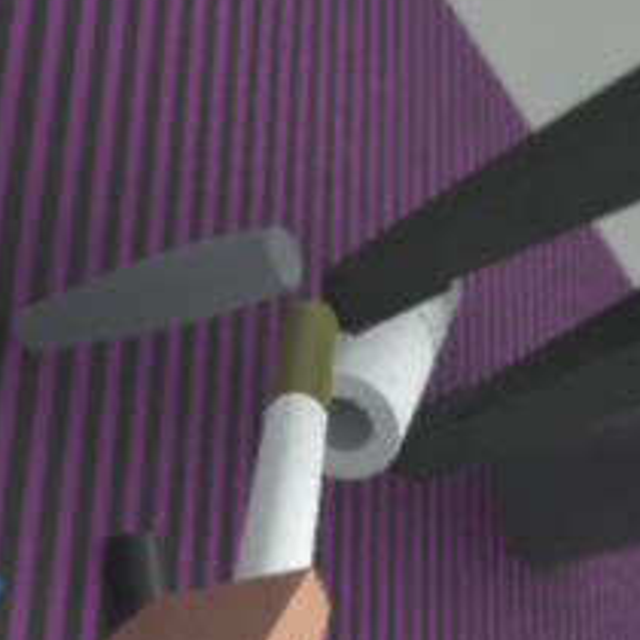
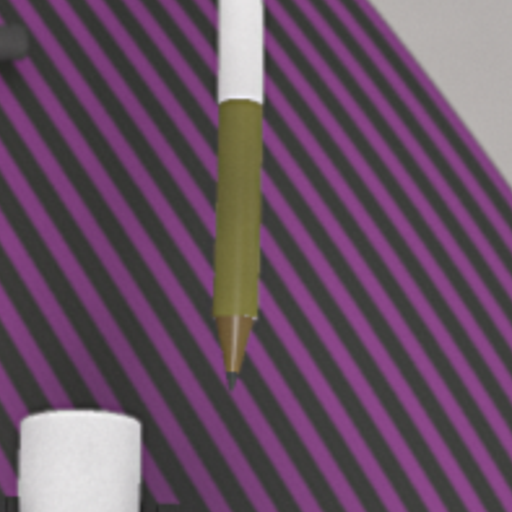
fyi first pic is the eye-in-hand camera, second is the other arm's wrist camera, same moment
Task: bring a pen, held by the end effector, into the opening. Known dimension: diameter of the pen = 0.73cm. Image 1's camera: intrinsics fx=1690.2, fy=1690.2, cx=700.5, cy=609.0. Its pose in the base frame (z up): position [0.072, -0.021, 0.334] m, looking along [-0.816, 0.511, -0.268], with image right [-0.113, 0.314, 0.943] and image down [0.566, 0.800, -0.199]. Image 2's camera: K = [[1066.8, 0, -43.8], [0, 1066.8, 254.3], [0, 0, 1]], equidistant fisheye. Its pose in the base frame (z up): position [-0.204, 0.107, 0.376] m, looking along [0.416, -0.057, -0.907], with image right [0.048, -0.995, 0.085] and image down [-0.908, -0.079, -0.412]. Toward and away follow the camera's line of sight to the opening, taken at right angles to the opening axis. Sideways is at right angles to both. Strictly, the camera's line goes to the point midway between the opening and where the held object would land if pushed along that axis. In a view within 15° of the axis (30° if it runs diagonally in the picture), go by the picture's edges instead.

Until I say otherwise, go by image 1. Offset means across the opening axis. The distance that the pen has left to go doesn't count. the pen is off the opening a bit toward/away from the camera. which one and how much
toward, 21 mm
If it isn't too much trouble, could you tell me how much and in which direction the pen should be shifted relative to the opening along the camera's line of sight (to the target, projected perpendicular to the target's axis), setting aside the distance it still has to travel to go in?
21 mm away from the camera
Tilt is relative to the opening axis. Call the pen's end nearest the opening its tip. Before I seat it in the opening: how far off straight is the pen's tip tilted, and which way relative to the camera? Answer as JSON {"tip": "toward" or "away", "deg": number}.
{"tip": "away", "deg": 9.0}
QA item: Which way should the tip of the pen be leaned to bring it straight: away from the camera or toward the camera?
The tip should be leaned 9.0° toward the camera.
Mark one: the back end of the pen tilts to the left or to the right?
right
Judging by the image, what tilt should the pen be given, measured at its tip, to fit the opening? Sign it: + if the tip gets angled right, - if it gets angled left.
7.1°
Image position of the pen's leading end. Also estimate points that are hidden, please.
(315, 298)
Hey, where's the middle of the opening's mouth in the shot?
(340, 427)
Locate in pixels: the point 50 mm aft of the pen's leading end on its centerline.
(294, 430)
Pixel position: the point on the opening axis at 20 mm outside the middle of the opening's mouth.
(311, 489)
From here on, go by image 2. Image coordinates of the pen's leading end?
(231, 390)
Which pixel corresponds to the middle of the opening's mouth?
(80, 422)
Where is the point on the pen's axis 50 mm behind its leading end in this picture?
(240, 87)
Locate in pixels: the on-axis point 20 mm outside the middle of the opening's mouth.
(83, 303)
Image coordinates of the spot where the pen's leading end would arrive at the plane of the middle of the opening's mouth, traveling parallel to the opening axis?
(231, 420)
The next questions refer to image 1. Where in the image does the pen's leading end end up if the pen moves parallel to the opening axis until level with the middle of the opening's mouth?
(322, 285)
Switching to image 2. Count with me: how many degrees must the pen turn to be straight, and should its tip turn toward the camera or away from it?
11.0 degrees, toward the camera.
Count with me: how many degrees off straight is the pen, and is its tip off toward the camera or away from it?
11.0 degrees, away from the camera.
